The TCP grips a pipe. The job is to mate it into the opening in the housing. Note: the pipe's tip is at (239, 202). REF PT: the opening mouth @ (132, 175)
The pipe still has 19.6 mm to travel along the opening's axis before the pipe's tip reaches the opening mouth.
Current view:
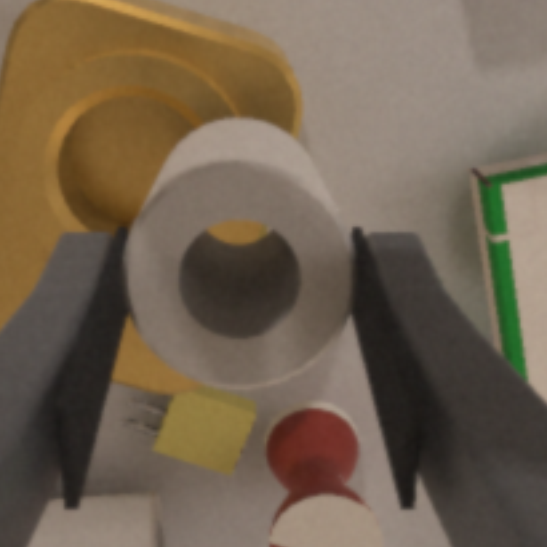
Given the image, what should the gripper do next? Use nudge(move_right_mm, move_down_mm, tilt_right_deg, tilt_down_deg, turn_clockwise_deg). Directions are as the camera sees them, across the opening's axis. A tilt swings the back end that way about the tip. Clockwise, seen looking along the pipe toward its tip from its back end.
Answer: nudge(-18.0, 0.3, 0, 4, 0)
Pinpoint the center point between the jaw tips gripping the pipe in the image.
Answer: (239, 265)
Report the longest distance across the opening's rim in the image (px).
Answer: 156 px
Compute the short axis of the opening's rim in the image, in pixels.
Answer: 149 px
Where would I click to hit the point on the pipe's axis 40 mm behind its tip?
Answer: (239, 263)
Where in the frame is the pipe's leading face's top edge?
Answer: (239, 118)
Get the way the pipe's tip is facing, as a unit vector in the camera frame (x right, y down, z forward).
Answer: [0.00, -0.26, 0.97]
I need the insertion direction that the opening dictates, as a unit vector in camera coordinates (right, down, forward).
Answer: [0.00, -0.33, 0.94]
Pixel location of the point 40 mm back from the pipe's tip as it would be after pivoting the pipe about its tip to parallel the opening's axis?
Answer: (239, 288)
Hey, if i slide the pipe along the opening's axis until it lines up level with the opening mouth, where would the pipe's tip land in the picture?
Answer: (239, 173)
